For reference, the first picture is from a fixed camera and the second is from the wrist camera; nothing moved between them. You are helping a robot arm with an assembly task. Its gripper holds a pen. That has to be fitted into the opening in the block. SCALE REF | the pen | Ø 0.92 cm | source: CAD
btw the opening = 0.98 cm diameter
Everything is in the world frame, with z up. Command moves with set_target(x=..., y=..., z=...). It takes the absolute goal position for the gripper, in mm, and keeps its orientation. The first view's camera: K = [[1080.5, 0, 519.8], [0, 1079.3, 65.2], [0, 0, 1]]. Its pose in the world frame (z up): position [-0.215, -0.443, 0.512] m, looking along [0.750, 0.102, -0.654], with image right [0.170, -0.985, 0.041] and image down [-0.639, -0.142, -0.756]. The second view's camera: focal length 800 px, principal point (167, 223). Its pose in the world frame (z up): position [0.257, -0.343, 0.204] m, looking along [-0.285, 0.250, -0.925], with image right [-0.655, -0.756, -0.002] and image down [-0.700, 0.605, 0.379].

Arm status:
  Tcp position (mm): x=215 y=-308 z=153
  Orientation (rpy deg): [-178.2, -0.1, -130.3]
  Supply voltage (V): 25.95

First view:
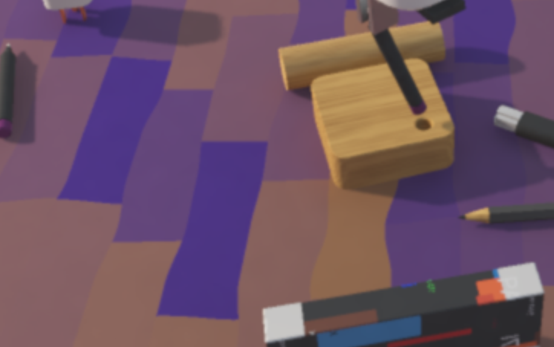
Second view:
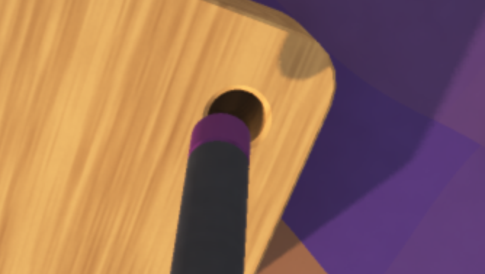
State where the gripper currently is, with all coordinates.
x=215 y=-308 z=153

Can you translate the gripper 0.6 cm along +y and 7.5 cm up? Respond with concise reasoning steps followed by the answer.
Now at x=215 y=-308 z=153
Move by x=0 y=6 z=75
x: 215 + 0 = 215
y: -308 + 6 = -302
z: 153 + 75 = 228
Answer: set_target(x=215, y=-302, z=228)
